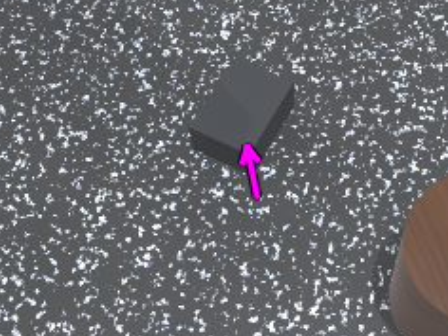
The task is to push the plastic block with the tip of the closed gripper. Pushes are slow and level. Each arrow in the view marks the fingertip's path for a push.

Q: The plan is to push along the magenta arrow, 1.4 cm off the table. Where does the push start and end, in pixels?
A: From (256, 196) to (247, 146)

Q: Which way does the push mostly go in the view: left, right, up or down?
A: up

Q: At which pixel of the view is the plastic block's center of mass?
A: (243, 115)

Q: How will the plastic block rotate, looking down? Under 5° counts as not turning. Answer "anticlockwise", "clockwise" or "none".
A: none
